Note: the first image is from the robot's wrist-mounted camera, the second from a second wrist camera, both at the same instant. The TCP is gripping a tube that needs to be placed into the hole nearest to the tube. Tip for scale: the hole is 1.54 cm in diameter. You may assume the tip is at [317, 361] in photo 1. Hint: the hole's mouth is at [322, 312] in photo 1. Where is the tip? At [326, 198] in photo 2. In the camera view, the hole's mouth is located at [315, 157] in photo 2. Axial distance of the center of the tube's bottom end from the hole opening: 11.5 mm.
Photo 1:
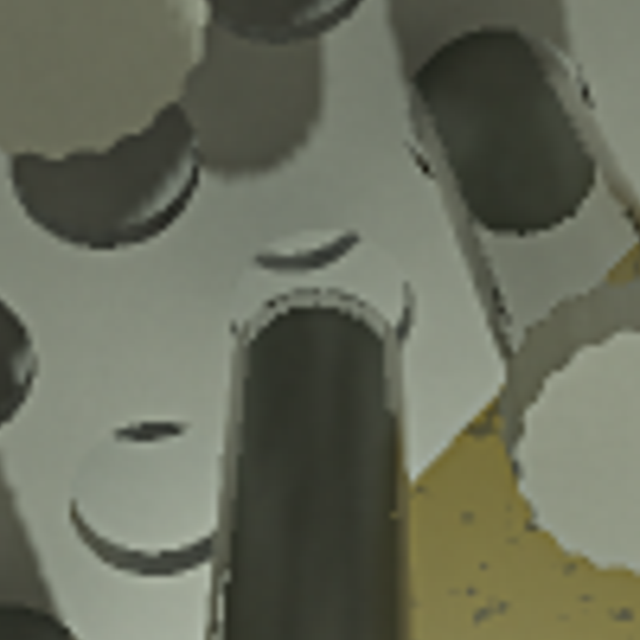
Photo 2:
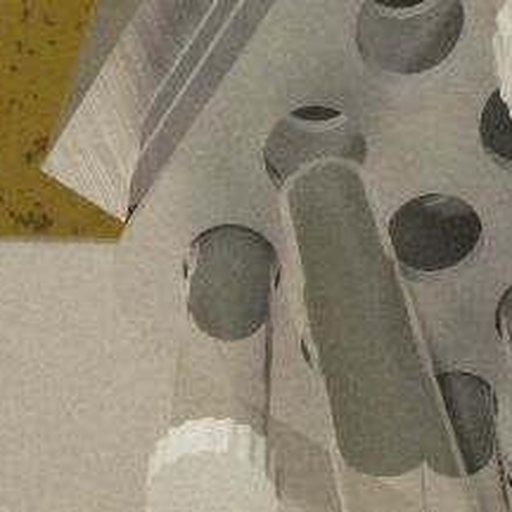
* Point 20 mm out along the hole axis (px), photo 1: [347, 418]
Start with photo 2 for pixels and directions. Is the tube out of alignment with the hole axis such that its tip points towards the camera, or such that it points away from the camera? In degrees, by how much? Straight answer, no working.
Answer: 1° away
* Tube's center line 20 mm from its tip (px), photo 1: [314, 479]
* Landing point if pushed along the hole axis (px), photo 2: [326, 162]
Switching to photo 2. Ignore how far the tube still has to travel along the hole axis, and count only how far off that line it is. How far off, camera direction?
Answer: 0.8 mm too far from the camera.
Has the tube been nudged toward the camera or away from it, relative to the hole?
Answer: Away from it
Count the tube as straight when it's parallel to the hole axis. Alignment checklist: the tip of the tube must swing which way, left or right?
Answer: right
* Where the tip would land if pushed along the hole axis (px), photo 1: [304, 303]
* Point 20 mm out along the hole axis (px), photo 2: [316, 220]
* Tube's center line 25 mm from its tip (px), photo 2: [349, 282]
